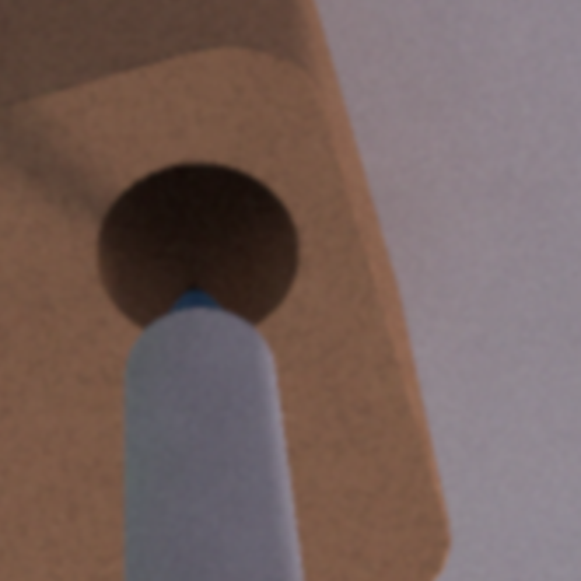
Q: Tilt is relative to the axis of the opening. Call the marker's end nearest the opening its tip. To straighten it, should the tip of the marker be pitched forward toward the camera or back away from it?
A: The tip should be pitched forward toward the camera.

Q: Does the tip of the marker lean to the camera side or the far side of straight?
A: It leans to the far side, by 3.0°.

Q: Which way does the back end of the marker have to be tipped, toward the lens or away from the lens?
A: Away from the lens

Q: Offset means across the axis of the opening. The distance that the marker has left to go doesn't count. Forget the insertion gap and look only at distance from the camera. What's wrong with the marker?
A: Too far from the camera.

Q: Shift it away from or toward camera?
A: Toward

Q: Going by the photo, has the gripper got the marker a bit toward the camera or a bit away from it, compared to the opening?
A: A bit away from the camera, 2.3 mm.
